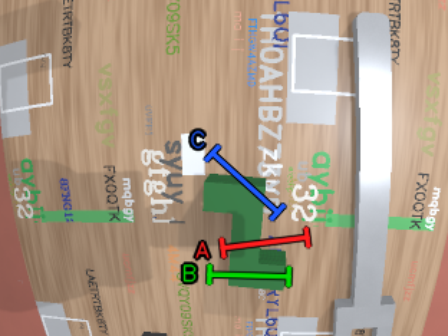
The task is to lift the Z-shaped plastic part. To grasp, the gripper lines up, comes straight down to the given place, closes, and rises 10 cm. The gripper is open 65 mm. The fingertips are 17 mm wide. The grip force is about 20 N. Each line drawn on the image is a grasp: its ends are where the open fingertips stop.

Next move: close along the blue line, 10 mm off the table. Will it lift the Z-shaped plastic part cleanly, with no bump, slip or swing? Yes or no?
No
